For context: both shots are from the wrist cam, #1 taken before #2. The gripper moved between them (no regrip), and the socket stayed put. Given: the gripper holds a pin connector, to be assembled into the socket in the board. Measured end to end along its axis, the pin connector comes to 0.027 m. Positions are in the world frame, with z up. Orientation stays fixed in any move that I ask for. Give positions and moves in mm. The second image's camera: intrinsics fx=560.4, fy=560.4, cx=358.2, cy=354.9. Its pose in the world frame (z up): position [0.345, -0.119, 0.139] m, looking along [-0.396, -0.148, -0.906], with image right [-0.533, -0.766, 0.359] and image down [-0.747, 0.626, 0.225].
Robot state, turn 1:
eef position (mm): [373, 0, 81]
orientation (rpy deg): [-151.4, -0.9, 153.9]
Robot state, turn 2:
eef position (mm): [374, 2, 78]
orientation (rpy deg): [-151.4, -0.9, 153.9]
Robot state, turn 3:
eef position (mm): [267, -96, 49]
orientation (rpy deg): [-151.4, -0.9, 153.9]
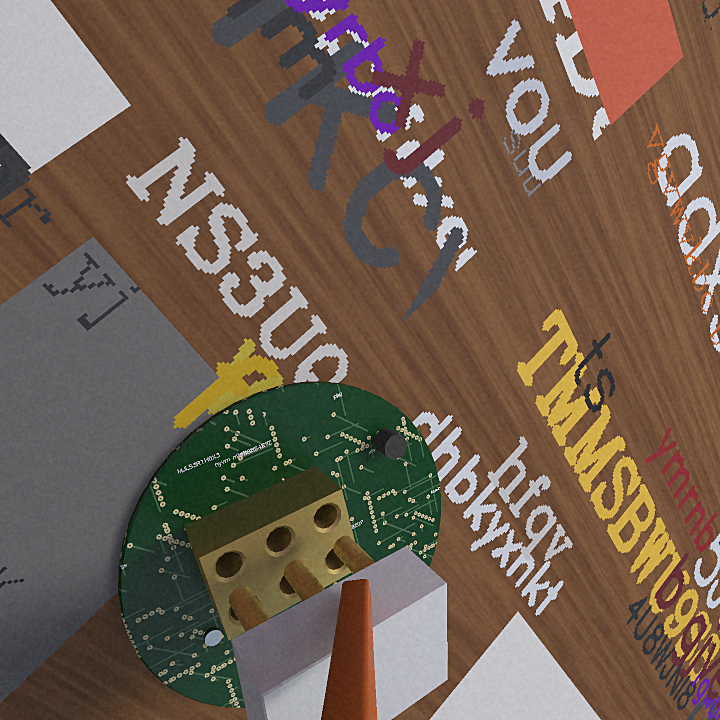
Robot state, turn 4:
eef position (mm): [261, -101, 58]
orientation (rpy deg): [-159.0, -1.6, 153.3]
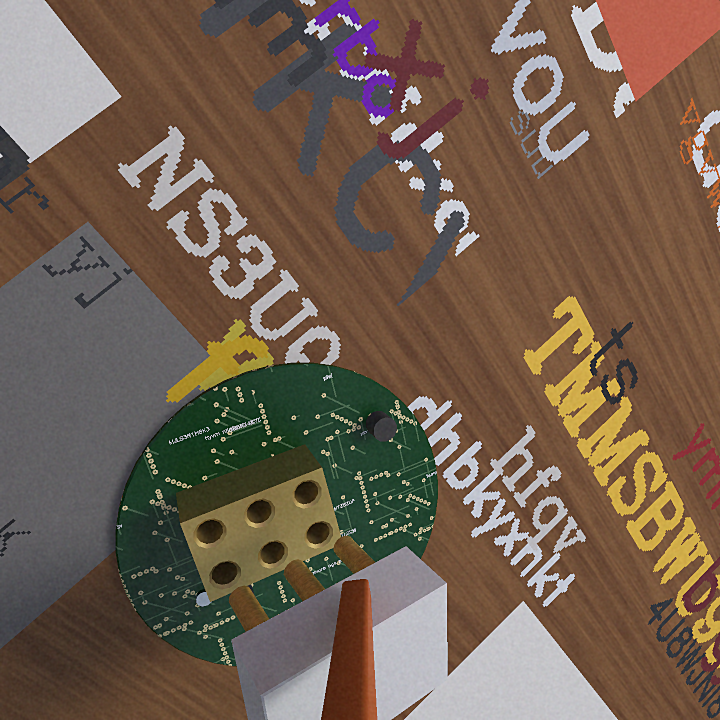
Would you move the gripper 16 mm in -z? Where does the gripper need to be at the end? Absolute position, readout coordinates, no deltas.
[261, -101, 42]
